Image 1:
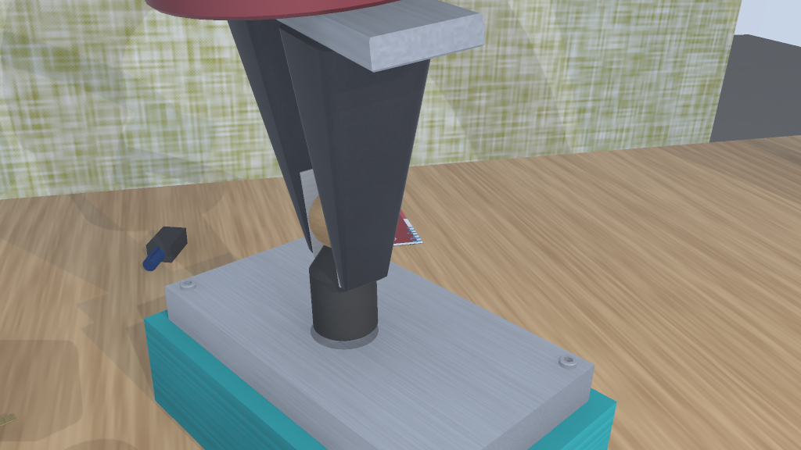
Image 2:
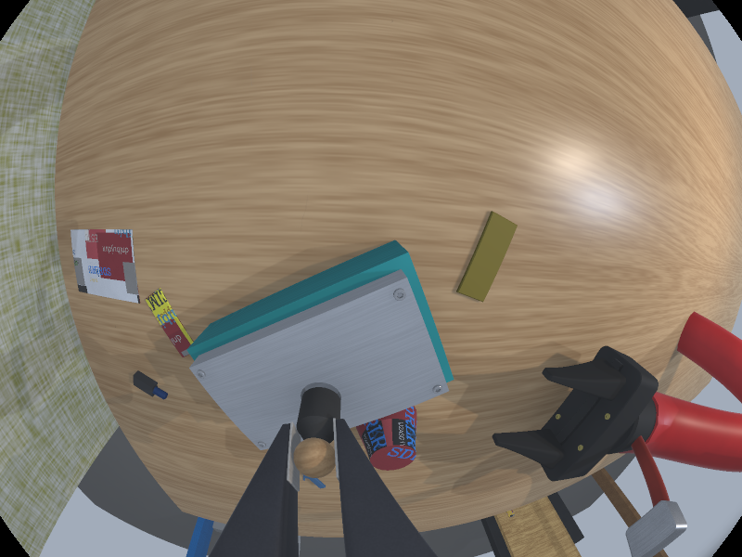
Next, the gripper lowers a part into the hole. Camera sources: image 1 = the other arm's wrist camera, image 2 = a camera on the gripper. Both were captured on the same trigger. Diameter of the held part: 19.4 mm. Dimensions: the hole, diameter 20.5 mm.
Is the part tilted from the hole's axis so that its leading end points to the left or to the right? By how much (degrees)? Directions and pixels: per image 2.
1° right
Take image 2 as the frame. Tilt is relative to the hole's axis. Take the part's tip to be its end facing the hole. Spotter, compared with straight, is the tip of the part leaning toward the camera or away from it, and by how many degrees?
Toward the camera, 3°
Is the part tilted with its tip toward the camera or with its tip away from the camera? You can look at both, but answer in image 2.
It's tilted 3° with its tip toward the camera.
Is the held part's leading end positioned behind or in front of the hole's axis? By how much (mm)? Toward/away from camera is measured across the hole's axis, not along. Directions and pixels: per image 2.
0.3 mm in front
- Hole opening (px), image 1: [344, 329]
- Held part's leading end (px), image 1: [345, 323]
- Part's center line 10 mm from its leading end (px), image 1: [344, 294]
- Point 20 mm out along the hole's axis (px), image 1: [344, 271]
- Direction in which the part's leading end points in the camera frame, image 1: [0.02, 0.91, 0.41]
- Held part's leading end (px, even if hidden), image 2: [321, 400]
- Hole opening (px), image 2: [320, 397]
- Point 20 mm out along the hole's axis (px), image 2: [318, 426]
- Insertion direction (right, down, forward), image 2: [-0.09, -0.30, 0.95]
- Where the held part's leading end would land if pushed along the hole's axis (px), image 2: [321, 397]
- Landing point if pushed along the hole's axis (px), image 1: [345, 330]
